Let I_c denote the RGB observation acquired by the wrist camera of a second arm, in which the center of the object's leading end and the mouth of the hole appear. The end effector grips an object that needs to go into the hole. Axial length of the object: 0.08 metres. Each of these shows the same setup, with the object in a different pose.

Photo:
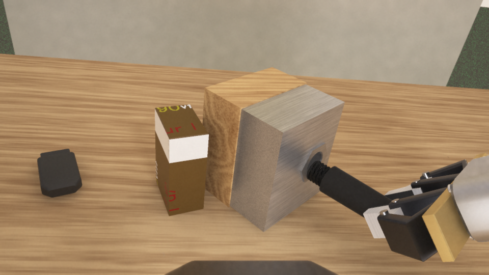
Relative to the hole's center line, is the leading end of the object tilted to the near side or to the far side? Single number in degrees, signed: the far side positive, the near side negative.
0
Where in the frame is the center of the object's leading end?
[312, 169]
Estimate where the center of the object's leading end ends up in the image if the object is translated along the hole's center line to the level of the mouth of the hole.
[312, 169]
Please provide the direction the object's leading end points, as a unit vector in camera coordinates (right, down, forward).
[-0.71, -0.44, 0.55]

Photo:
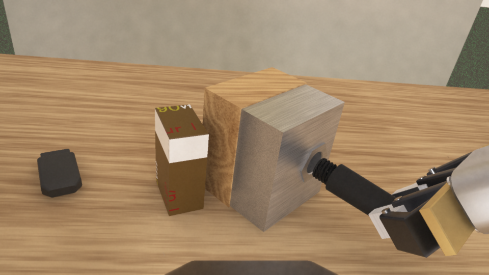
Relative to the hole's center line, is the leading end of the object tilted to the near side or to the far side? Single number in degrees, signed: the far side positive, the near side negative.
-2
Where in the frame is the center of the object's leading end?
[318, 167]
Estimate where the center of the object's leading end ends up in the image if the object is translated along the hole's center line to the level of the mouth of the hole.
[313, 164]
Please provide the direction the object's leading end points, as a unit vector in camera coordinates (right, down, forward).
[-0.72, -0.47, 0.52]

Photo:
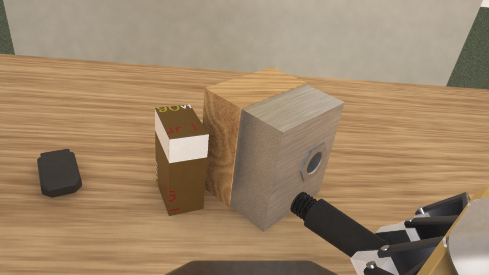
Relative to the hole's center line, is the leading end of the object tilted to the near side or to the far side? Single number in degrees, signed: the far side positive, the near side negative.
0
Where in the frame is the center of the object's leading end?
[297, 201]
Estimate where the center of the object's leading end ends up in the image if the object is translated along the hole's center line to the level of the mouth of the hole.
[283, 192]
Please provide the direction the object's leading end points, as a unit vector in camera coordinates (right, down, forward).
[-0.71, -0.44, 0.55]

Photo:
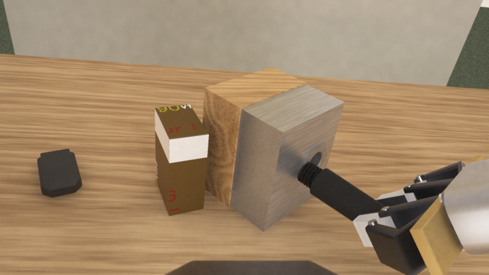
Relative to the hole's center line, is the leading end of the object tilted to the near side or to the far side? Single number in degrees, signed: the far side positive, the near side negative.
1
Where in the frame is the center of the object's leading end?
[304, 171]
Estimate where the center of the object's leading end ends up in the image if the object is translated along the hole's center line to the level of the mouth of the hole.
[303, 171]
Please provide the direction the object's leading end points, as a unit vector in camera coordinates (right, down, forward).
[-0.69, -0.46, 0.56]

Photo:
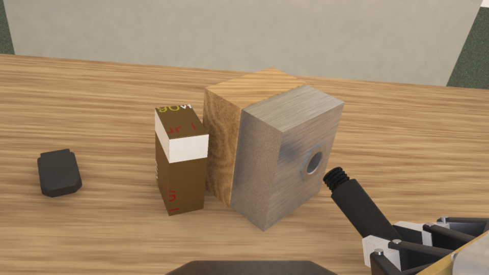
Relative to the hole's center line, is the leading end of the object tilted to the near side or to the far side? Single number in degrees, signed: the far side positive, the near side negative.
2
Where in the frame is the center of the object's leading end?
[331, 173]
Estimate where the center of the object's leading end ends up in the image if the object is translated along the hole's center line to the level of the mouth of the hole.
[315, 164]
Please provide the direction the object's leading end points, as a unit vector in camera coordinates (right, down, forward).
[-0.48, -0.71, 0.52]
